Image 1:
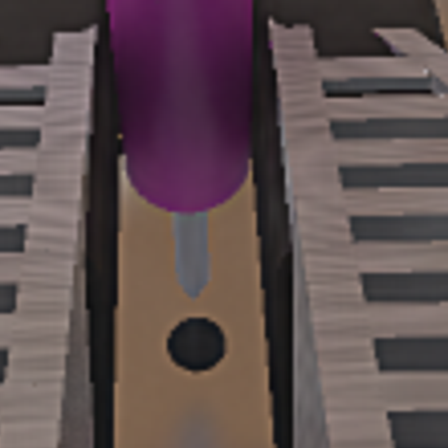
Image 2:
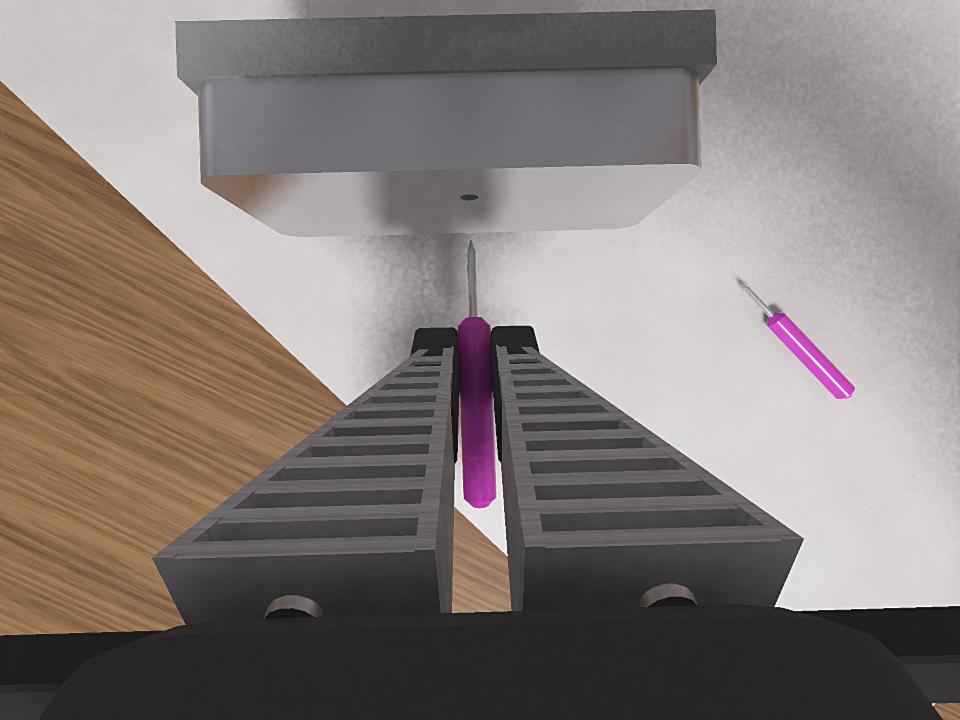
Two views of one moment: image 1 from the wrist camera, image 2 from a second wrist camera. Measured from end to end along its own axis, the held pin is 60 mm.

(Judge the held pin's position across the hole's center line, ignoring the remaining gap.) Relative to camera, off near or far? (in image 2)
Near

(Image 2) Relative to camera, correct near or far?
Far

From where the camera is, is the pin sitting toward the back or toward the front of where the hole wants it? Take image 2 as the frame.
front
